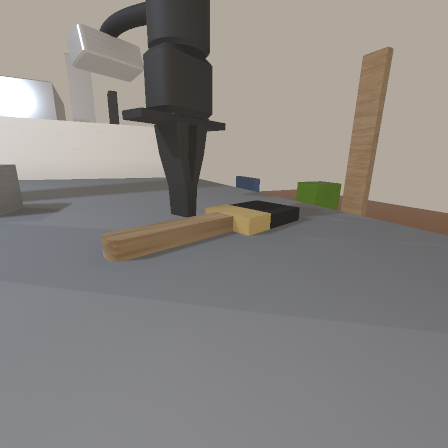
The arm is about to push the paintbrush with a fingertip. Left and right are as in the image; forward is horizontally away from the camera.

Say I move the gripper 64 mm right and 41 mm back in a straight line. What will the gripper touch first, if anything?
The paintbrush
